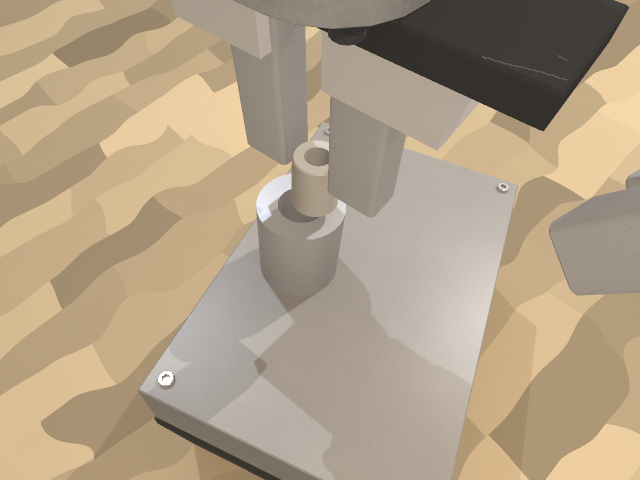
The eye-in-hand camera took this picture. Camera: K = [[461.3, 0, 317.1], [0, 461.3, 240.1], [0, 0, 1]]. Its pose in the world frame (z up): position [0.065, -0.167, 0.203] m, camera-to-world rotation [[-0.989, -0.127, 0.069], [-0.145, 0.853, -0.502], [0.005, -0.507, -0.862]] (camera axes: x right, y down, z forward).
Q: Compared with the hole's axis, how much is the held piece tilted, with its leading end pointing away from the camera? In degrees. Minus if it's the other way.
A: 0
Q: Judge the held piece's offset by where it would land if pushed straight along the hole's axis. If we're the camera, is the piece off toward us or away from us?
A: toward us
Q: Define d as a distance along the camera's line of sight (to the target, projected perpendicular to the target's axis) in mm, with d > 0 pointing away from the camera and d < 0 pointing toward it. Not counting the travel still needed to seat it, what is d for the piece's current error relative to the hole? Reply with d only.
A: -1.9
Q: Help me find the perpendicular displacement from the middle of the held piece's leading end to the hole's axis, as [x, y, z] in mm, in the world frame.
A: [3.7, -1.5, -0.1]
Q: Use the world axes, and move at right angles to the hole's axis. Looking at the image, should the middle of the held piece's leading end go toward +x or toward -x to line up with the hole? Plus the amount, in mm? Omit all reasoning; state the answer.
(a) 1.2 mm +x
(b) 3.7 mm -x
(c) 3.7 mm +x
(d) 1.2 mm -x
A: c
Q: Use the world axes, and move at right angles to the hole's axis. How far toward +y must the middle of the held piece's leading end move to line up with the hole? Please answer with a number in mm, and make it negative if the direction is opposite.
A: -1.5
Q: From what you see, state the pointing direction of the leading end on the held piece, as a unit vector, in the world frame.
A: [0.03, 0.13, -0.99]
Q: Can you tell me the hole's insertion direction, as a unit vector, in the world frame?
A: [0.04, 0.13, -0.99]
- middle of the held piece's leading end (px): (314, 199)
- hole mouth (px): (301, 204)
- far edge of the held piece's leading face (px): (315, 182)
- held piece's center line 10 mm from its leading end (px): (316, 171)
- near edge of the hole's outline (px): (300, 222)
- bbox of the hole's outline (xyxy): [277, 187, 324, 222]
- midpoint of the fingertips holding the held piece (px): (317, 167)
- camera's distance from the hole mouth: 12.8 cm
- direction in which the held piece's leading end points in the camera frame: [-0.06, 0.61, 0.79]
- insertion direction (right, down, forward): [-0.06, 0.61, 0.79]
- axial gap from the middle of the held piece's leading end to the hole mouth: 4.6 mm
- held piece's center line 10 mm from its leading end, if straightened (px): (316, 171)
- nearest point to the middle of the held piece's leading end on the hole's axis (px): (301, 193)
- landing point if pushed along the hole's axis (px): (313, 210)
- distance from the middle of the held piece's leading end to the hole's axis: 4.0 mm
